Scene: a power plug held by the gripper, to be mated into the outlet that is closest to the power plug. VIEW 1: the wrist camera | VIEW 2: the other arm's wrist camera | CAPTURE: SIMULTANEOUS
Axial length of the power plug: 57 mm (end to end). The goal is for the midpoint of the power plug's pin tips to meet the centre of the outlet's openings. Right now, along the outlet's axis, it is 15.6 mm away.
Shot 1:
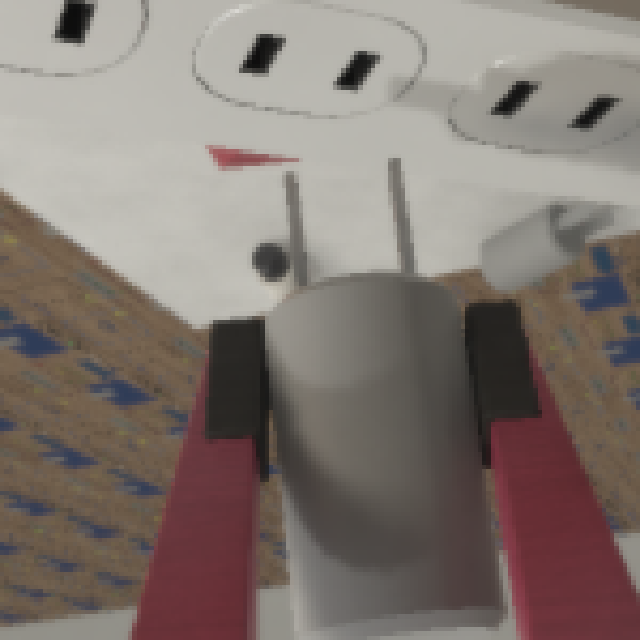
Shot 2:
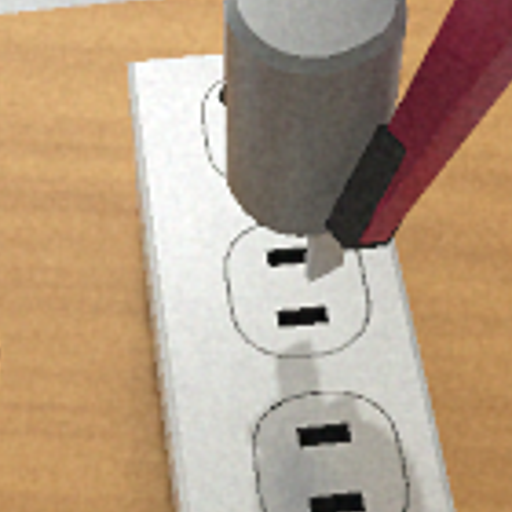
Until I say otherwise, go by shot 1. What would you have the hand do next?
Tilt the power plug's tail end 3 degrees left, pivoting on its leading end. Turn it 24 degrees clockwise, as seen from its tail end. Move the power plug 3 mm left and 1 mm toward the camera. Then push it straight in.
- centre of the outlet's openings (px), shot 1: (310, 63)
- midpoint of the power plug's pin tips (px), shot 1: (342, 175)
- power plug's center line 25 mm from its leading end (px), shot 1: (367, 366)
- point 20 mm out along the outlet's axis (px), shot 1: (321, 205)
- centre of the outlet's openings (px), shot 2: (297, 286)
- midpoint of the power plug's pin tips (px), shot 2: (302, 244)
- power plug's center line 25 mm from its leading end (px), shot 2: (307, 147)
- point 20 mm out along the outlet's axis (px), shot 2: (300, 211)
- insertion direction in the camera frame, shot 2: [-0.05, 0.55, 0.83]
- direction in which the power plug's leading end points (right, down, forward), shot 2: [-0.05, 0.51, 0.86]
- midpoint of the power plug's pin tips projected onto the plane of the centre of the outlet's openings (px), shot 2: (299, 301)
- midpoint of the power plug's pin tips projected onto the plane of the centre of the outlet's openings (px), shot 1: (333, 67)
